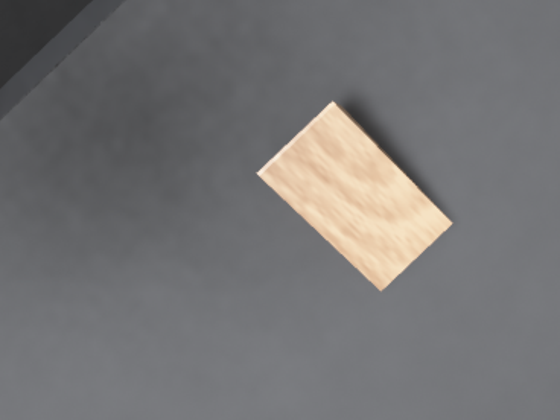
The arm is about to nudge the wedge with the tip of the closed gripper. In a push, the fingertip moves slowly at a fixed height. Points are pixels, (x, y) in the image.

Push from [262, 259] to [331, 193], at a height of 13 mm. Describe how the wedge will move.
It slides along with almost no turn.
